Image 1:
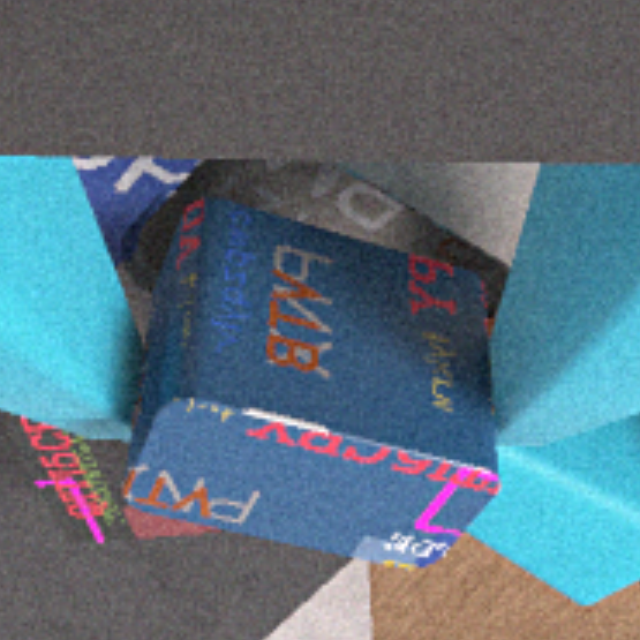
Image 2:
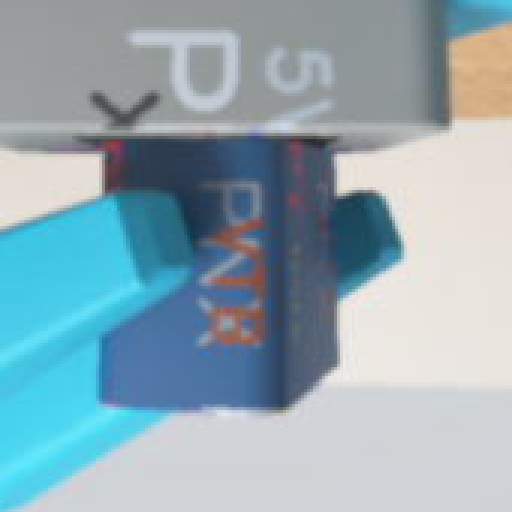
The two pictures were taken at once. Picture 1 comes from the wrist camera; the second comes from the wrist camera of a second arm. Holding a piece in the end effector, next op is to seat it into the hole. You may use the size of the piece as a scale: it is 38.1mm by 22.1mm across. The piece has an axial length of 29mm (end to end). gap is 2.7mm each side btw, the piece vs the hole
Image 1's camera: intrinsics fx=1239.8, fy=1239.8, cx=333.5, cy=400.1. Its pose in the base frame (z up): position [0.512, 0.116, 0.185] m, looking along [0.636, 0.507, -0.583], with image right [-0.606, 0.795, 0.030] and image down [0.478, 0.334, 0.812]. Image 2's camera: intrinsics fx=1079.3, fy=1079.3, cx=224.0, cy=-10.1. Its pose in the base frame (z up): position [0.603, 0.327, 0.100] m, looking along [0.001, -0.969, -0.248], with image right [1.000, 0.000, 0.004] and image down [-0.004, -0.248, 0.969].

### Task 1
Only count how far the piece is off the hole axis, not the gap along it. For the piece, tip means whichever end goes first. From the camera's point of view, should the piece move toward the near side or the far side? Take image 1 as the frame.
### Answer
Toward the near side.

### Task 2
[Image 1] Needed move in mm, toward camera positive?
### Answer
2.3 mm

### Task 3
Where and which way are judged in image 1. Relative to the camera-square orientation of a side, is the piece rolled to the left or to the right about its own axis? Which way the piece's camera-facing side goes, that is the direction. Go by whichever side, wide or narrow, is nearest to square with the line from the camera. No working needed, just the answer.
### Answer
right

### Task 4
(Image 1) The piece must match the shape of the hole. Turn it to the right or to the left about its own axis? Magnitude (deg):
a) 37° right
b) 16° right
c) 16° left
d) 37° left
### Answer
b

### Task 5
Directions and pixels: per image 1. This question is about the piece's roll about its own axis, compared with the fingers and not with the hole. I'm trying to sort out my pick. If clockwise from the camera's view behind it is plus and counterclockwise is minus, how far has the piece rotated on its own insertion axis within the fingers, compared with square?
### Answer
21°

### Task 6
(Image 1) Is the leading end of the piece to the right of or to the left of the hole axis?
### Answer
left

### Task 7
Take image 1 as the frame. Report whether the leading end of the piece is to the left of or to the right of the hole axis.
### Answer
left

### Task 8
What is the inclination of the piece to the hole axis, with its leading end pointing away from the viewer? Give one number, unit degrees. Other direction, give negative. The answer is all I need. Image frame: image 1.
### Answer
0

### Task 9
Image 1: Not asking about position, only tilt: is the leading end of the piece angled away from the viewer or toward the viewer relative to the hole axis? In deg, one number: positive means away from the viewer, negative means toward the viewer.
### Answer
0
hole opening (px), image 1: (328, 280)
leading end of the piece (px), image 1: (317, 294)
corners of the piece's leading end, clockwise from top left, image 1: (192, 188), (496, 277), (421, 383), (144, 311)
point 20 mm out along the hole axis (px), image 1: (324, 410)
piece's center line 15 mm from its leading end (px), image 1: (313, 389)
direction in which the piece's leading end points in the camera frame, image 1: [0.02, -0.79, 0.62]
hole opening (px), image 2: (209, 143)
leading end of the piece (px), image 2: (230, 144)
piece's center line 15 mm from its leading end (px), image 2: (230, 263)
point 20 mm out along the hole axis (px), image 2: (209, 303)
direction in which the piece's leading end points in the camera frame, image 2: [0.00, -0.98, 0.18]
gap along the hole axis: 0.2 mm
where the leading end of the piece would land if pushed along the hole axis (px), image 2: (230, 143)
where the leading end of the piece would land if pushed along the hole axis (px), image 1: (317, 293)

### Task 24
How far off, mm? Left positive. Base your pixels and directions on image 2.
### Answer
-2.6 mm

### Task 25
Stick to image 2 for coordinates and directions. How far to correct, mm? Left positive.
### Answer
2.6 mm
